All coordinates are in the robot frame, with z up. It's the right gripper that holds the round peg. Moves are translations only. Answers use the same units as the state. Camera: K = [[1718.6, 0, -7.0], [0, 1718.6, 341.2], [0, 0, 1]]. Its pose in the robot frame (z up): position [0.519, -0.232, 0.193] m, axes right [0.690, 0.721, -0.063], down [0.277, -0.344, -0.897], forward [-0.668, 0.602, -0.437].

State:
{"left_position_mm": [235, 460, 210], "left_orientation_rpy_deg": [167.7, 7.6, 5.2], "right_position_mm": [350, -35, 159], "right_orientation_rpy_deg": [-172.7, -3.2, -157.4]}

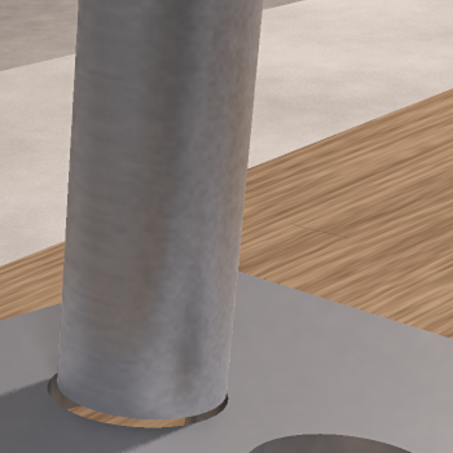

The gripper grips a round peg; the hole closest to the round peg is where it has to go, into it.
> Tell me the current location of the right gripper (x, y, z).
[350, -35, 159]

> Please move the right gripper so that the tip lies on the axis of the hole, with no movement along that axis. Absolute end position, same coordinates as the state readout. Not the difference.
[349, -35, 159]
